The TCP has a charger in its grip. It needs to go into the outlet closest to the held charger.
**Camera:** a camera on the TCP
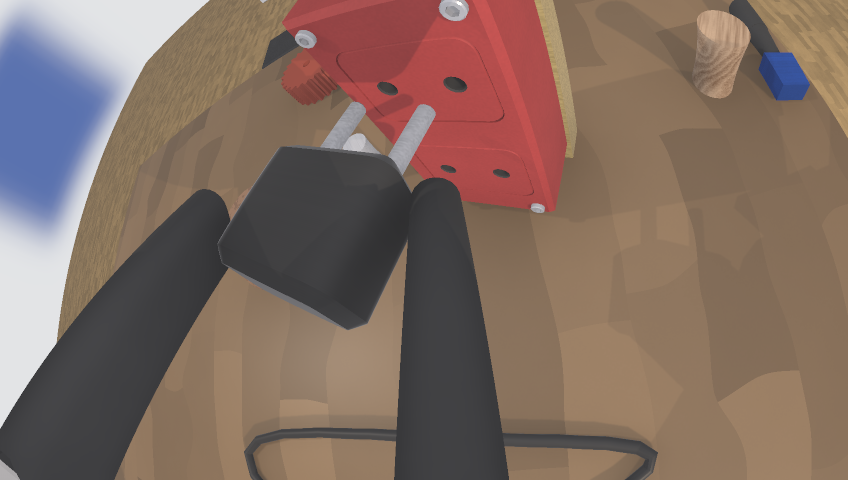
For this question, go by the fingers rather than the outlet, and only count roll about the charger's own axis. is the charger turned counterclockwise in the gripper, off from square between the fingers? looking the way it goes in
yes
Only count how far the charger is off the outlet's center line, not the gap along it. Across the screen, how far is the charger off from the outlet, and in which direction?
4.2 mm to the left
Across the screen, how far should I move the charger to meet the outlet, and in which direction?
4.2 mm to the right
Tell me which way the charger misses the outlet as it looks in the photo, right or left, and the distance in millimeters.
Left, 4.2 millimeters
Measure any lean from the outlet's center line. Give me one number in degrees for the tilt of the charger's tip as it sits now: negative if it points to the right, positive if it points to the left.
-8°
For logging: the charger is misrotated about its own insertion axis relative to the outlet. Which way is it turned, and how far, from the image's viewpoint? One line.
clockwise 4 degrees
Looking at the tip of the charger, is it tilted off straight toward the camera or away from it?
Away
